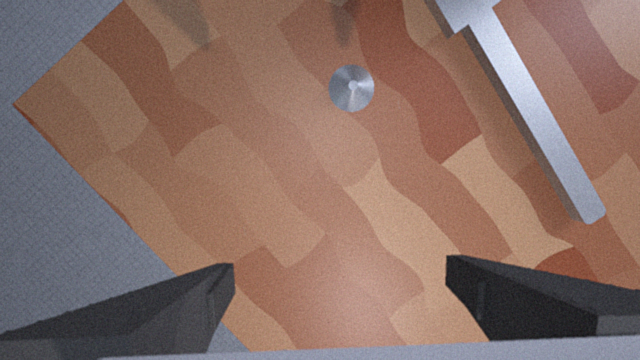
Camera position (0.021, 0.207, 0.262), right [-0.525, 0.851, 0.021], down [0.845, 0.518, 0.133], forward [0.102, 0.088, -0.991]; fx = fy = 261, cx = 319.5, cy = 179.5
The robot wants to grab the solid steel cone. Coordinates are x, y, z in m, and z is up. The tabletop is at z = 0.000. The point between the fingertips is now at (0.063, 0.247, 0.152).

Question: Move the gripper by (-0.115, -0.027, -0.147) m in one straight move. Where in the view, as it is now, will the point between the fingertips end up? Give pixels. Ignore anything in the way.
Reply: (365, 86)

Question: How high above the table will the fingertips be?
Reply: 0.006 m

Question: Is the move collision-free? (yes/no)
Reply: yes
